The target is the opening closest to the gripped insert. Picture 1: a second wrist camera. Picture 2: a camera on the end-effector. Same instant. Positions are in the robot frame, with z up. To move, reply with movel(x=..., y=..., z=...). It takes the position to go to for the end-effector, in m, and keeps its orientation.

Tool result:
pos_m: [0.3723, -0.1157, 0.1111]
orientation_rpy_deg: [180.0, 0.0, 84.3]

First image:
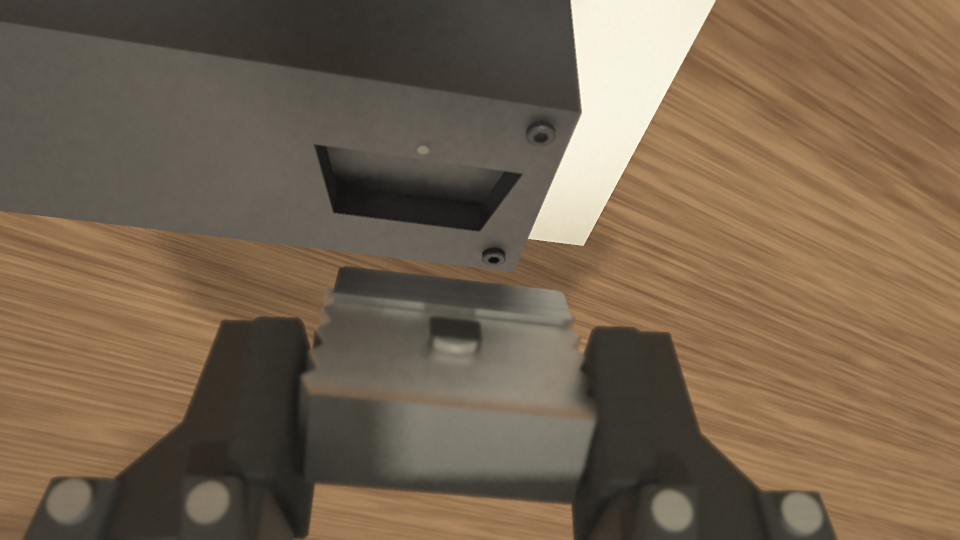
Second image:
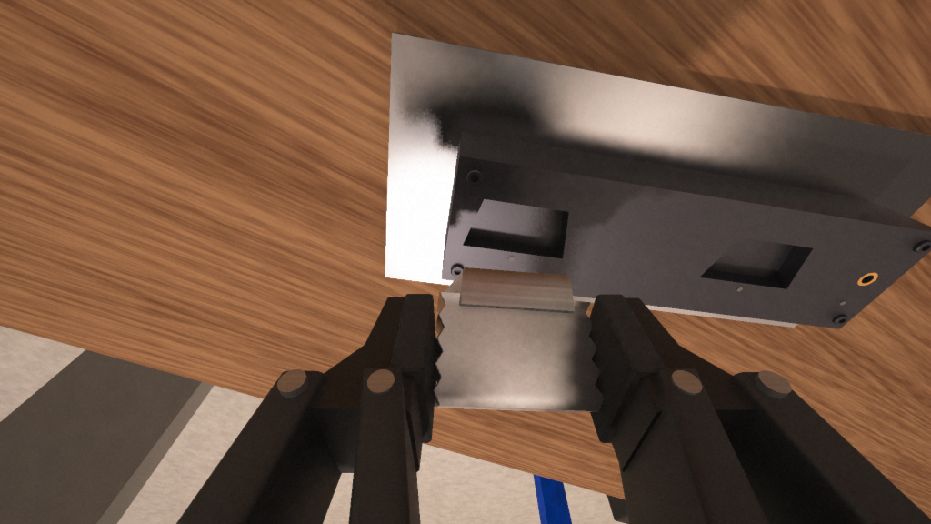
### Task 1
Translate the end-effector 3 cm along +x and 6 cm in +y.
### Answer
movel(x=0.4023, y=-0.0557, z=0.1111)
